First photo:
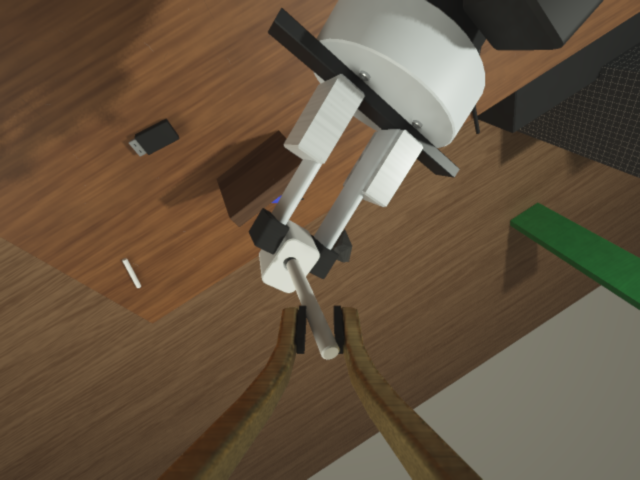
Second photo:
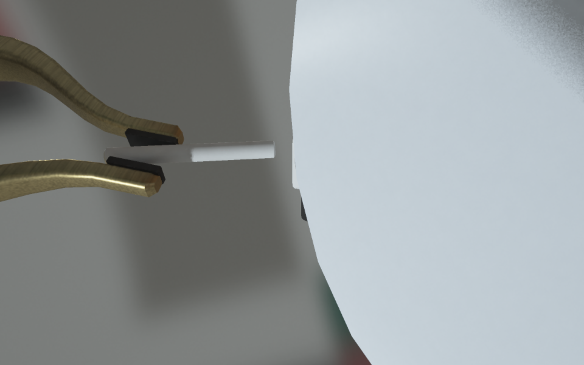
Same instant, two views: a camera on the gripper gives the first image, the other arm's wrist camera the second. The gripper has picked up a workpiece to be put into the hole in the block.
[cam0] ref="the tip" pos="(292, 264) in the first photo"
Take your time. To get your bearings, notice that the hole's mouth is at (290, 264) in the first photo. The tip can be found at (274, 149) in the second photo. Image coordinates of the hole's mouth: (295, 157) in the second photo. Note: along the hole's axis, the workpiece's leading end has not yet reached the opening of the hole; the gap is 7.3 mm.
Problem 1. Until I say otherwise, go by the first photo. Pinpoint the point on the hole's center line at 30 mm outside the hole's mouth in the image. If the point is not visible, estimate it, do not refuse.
(301, 303)
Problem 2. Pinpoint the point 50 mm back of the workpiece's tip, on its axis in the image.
(328, 347)
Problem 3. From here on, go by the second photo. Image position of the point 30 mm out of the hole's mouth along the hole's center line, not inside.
(206, 156)
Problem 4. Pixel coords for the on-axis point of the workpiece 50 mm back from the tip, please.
(115, 156)
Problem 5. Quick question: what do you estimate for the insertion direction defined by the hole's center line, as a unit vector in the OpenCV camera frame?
[1.00, 0.00, 0.08]
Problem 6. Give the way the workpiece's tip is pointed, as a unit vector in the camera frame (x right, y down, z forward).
[0.99, -0.06, 0.12]
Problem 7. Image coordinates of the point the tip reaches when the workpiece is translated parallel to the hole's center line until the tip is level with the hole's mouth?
(296, 149)
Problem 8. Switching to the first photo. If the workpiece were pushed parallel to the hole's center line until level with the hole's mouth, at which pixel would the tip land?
(290, 256)
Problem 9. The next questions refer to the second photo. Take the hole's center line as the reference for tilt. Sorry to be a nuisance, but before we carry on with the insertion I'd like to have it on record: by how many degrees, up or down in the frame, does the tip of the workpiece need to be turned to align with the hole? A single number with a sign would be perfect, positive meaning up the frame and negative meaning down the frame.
-3.1°
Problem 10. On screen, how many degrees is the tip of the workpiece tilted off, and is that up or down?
3.1°, up
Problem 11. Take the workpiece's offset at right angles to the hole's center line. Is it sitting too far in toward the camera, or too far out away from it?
Too far in toward the camera
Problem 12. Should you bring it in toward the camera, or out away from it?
Out away from it
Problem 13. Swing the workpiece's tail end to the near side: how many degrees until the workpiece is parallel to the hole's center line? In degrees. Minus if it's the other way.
-2.2
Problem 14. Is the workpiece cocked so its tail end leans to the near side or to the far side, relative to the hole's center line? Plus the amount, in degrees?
Near side, 2.2°
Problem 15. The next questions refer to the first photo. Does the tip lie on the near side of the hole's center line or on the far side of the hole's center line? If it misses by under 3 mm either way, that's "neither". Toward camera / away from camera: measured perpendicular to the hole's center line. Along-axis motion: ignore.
Near side
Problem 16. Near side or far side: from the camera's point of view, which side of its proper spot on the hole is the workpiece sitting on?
Near side
